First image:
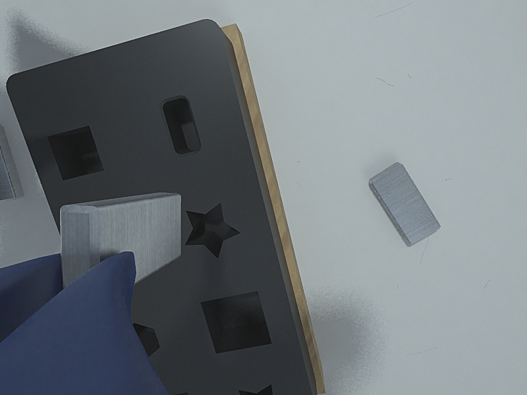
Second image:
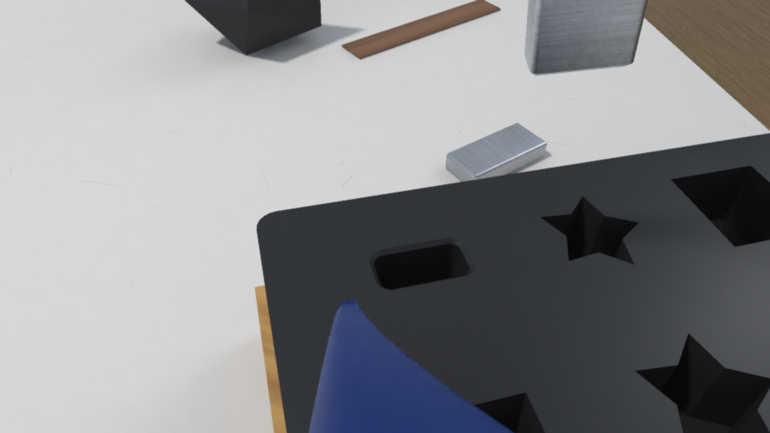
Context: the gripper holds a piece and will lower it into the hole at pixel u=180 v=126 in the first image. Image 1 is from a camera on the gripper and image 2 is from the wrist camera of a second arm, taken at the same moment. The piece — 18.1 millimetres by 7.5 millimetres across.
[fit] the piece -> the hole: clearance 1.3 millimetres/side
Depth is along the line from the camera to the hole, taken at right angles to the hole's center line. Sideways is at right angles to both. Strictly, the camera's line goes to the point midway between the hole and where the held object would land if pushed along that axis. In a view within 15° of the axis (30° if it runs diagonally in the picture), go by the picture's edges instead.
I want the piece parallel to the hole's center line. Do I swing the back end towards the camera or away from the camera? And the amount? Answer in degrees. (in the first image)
1° towards
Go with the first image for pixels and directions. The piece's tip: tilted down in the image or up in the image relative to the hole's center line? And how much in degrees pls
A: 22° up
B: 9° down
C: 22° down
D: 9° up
B
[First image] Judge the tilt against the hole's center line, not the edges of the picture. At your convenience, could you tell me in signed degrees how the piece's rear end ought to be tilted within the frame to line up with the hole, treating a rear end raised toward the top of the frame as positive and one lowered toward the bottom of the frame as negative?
-9°
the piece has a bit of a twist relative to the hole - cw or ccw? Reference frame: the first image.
cw
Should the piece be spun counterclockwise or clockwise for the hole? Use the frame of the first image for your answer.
Counterclockwise
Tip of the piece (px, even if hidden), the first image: (169, 224)
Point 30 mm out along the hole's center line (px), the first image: (152, 129)
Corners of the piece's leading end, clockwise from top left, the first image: (160, 196), (178, 196), (178, 253), (160, 252)
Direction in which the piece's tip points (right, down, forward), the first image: [0.15, -0.07, 0.99]
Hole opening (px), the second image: (421, 262)
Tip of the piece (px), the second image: (576, 62)
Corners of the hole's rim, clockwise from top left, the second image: (371, 254), (457, 239), (473, 271), (382, 288)
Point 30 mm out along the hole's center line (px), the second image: (432, 155)
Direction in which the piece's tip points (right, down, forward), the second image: [0.12, 0.65, 0.75]
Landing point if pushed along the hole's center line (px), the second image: (529, 235)
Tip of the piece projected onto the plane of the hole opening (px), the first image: (204, 192)
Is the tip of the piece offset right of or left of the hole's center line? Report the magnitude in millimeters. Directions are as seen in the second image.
22.5 mm right
